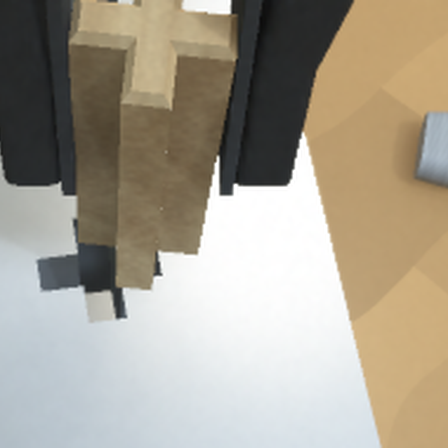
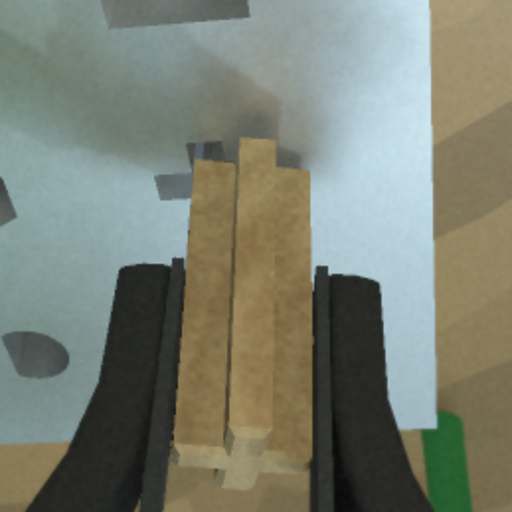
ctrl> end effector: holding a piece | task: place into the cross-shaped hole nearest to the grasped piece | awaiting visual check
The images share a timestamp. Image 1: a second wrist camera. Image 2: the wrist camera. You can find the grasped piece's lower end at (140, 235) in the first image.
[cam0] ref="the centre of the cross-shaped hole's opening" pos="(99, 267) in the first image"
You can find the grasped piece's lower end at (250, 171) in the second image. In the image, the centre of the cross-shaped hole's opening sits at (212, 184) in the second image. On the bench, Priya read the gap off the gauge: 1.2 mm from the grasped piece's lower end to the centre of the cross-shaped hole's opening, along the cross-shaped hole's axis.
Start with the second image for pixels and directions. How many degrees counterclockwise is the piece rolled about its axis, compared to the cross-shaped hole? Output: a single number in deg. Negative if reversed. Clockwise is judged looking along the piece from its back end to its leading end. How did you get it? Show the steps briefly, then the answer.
Across its leading end, its midline runs from (199, 166) to (300, 175)
Matched to the cross-shaped hole, that would run from (200, 174) to (301, 167)
So it's rolled about 15° clockwise
Answer: -15
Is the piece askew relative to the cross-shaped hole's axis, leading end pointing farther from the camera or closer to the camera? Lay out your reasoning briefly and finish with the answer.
Leading end at (250, 171)
30 mm back along its center line: (244, 369)
If it were straight, that would be at (239, 349)
The difference has a component of 22.0 px farther from the camera
At about 5.23 px/mm, that's 22.0 / 5.23 = 4.2 mm
Its back end leans asin(4.2 / 30) = 8° that way, so its leading end points closer to the camera
Answer: closer
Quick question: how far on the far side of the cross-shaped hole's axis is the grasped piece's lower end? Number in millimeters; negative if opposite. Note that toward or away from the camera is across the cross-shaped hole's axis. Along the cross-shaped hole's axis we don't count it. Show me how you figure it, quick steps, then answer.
The second image: leading end at (250, 171), cross-shaped hole at (212, 184)
The first image: leading end at (140, 235), cross-shaped hole at (99, 267)
Let g be the gap along the axis, d the offset away from the second image's camera, and s the offset to the right in the second image
s ≈ 5.2 mm
In the second image it looks -2.4 mm out along the axis: 0.7 g + 0.72 d - 0.02 s = -2.4
In the first image it looks 3.8 mm out along the axis: 0.55 g - 0.83 d - 0.07 s = 3.8
Solving: g = 1.1 mm, d = -4.3 mm
Answer: -4.3
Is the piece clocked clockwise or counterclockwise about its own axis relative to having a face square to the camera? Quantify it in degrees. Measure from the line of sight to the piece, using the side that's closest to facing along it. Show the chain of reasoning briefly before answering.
Across its leading end, its midline runs from (199, 166) to (300, 175)
Square to the camera, that would run from (199, 169) to (301, 172)
So it's rolled about 6° clockwise
Answer: clockwise, 6°
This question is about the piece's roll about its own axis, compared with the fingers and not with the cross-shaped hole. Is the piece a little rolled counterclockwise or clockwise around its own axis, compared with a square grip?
clockwise
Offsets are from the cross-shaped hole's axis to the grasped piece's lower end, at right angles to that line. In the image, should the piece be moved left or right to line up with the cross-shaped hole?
Left
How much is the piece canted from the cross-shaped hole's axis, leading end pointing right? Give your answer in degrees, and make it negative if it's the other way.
-2
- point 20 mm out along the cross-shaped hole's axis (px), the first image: (95, 166)
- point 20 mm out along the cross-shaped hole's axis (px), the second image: (201, 294)
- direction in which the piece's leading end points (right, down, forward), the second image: [0.02, -0.75, 0.66]
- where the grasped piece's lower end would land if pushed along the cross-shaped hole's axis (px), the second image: (251, 165)
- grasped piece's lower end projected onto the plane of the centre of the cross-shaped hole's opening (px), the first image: (139, 240)
